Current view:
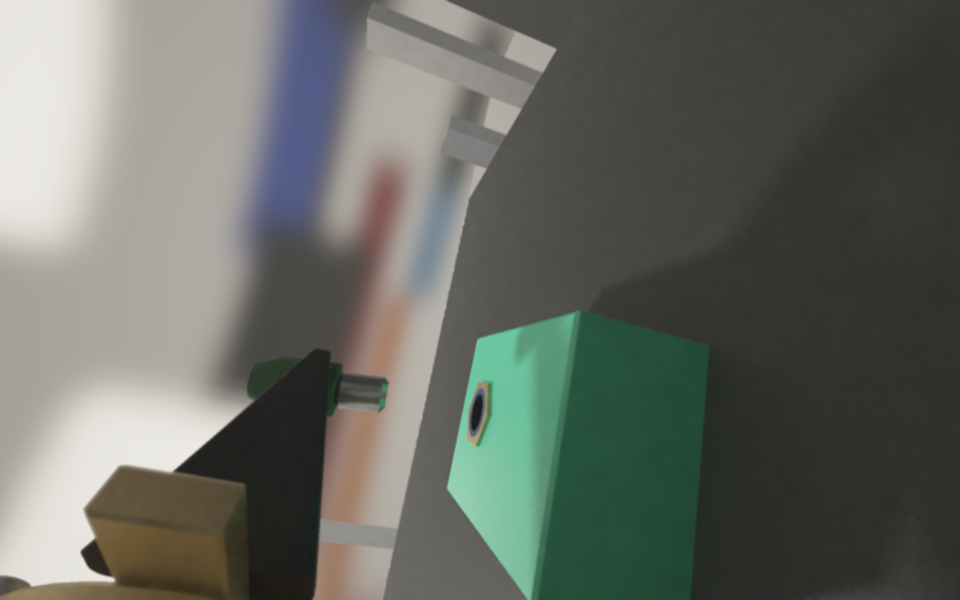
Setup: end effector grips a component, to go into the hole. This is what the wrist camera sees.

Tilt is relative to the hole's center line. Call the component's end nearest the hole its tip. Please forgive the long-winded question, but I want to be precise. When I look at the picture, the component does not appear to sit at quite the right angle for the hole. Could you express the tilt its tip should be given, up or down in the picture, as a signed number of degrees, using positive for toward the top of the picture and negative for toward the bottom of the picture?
-5°

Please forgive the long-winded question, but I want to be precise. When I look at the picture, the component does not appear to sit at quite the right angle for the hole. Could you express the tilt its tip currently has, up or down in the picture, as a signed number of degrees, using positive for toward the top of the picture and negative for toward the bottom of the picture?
+5°

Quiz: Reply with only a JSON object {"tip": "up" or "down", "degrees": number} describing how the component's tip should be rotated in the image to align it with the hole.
{"tip": "down", "degrees": 5}

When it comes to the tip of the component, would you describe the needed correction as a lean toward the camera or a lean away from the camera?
Away

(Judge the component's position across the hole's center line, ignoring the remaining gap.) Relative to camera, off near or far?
Far

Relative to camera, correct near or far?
Near

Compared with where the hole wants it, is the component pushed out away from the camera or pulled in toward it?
Pushed out
